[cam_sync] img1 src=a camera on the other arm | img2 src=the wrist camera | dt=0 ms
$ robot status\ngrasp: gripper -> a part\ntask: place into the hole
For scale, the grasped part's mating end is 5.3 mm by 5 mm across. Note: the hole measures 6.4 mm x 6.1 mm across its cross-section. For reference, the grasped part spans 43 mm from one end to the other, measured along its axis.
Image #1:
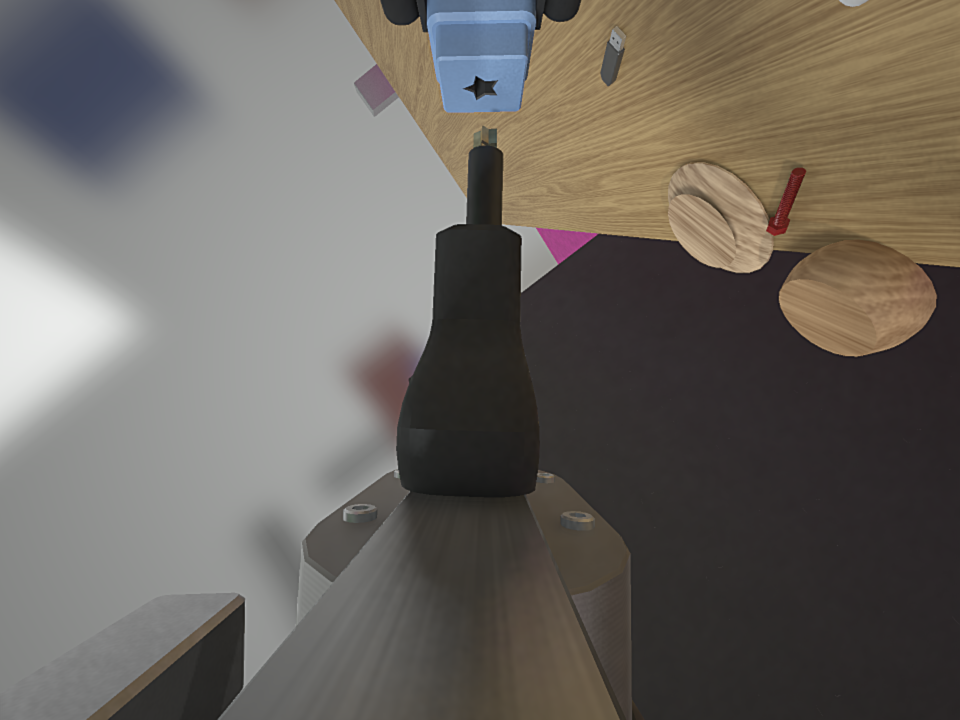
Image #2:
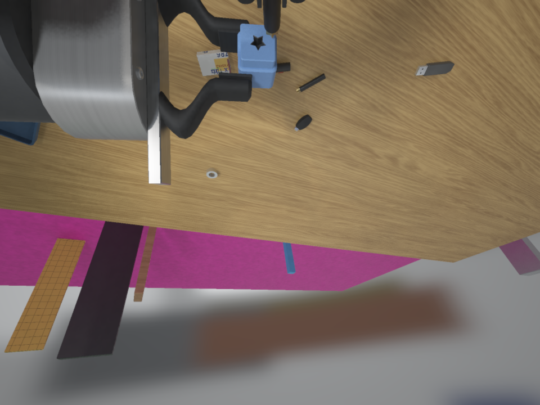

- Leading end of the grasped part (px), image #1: (486, 133)
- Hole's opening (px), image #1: (482, 88)
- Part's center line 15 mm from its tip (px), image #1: (484, 200)
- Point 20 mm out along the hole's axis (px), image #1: (483, 190)
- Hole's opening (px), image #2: (258, 42)
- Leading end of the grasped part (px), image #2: (272, 32)
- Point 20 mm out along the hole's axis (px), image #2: (260, 5)
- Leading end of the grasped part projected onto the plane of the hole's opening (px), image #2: (270, 41)
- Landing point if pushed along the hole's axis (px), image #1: (486, 106)
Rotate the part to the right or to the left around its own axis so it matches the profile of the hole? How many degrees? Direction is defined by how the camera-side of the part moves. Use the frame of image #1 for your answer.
Right, 1°
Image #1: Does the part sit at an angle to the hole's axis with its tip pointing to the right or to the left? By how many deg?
Right, 2°
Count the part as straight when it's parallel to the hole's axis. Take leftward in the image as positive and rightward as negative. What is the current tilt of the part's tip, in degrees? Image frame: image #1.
-2°
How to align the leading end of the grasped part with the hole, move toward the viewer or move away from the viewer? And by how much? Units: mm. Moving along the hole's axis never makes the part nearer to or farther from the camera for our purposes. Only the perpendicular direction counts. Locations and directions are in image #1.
Toward, 6 mm
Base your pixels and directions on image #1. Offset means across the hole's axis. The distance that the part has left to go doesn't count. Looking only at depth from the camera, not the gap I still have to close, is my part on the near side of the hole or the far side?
It's on the far side.
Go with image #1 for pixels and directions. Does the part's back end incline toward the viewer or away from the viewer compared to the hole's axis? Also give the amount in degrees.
Toward, 7°
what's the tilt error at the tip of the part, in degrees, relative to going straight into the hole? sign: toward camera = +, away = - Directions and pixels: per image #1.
-7°
